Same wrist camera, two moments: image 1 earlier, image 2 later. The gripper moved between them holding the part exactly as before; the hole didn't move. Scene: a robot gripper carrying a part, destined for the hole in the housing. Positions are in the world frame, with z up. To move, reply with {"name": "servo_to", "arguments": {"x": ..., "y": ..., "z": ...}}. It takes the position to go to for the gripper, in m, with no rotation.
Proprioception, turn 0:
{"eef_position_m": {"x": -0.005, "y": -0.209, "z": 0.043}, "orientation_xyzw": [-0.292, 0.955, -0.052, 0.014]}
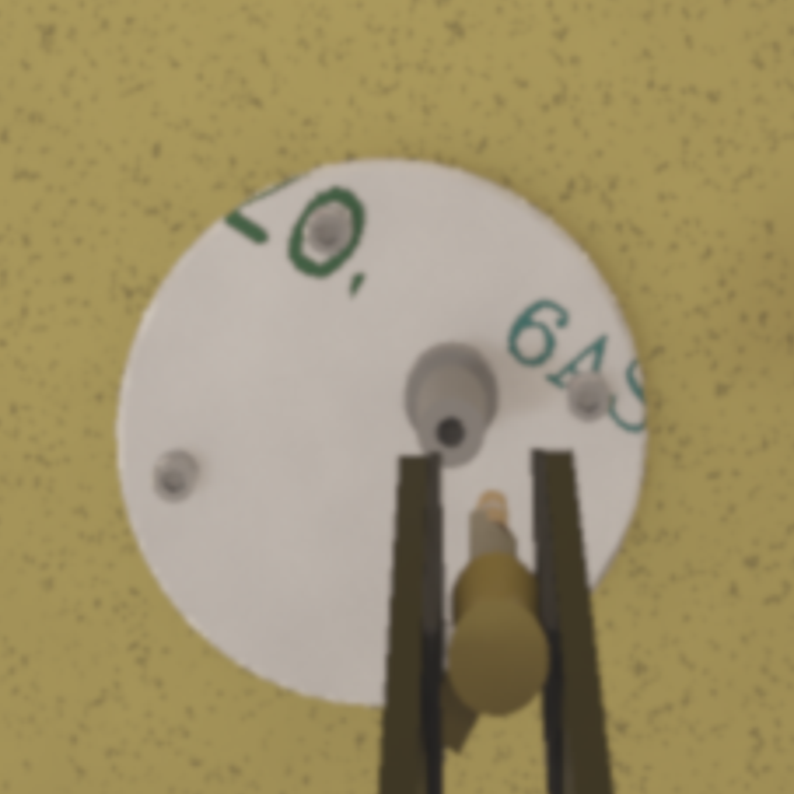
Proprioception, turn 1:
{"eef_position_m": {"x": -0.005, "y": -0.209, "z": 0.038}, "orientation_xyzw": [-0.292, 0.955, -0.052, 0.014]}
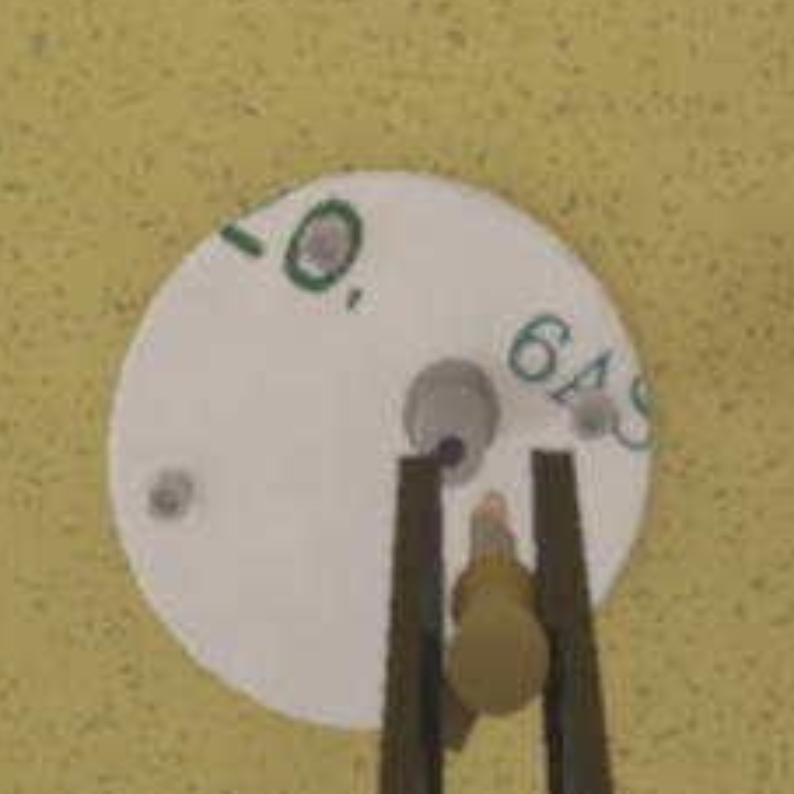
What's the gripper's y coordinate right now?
-0.209 m

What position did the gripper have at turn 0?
{"x": -0.005, "y": -0.209, "z": 0.043}
